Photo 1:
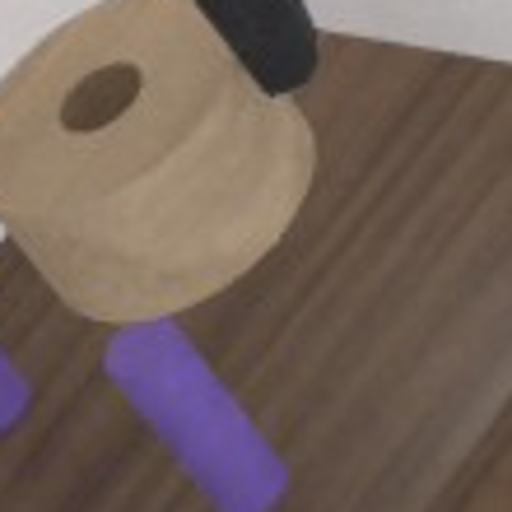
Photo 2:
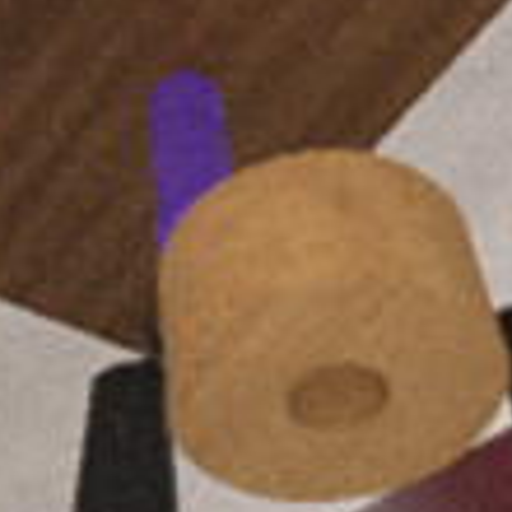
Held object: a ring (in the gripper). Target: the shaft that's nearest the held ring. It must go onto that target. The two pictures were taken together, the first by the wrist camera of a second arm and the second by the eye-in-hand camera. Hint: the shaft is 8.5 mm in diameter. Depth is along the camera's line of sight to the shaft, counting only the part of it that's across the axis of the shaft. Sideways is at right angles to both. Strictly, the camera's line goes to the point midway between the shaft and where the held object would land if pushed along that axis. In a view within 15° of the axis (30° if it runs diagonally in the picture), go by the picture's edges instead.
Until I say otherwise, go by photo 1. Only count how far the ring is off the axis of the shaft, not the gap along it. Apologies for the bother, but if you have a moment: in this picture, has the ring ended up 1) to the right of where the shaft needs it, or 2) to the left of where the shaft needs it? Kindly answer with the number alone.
1

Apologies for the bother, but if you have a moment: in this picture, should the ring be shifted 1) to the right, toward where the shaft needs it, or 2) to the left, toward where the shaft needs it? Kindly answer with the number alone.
2
